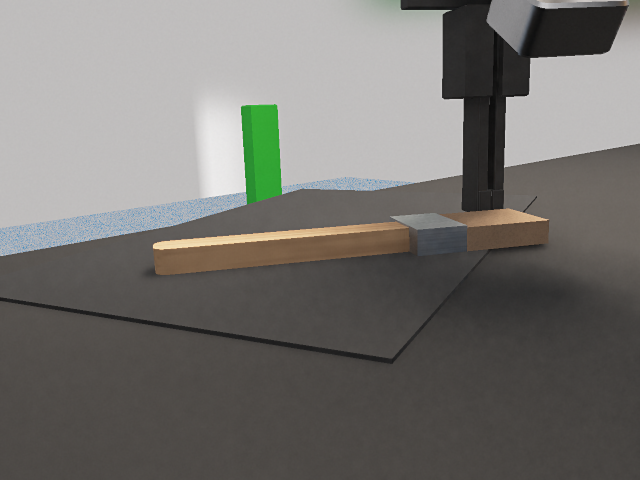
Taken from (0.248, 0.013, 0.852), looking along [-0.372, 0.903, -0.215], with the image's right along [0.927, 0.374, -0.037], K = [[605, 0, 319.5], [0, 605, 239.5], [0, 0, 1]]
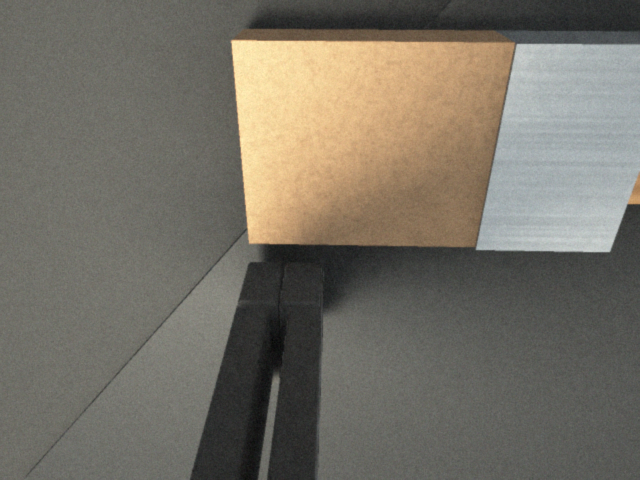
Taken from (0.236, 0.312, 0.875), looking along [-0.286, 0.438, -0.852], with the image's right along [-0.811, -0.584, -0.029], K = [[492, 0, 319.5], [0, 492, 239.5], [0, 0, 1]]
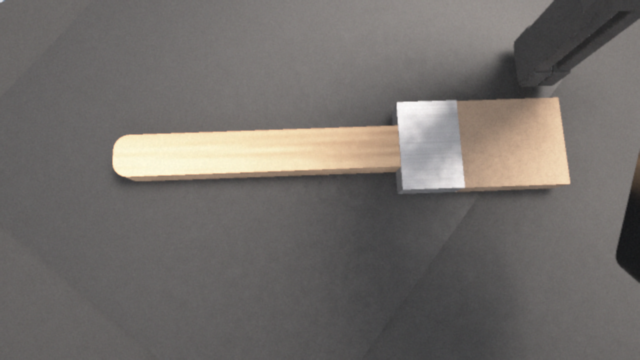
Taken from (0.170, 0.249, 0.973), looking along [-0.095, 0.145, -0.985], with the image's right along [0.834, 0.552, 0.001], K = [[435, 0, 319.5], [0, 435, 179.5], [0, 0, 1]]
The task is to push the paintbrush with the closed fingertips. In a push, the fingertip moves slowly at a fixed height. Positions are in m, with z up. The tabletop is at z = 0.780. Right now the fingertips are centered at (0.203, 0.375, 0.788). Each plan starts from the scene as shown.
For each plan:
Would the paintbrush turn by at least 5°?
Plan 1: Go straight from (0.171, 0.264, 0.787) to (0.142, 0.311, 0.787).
Yes.
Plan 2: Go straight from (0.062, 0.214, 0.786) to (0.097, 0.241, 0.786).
No.
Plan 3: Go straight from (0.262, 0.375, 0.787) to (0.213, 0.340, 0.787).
No.
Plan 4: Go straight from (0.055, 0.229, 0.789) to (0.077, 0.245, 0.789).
No.
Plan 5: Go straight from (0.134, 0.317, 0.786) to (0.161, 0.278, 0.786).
Yes.
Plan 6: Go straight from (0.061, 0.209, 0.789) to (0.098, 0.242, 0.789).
No.
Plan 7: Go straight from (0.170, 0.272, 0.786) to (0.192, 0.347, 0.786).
Yes.
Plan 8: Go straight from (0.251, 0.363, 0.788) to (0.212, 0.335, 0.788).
No.
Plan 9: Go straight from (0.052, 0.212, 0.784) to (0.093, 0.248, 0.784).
No.
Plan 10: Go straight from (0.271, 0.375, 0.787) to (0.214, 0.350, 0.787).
No.
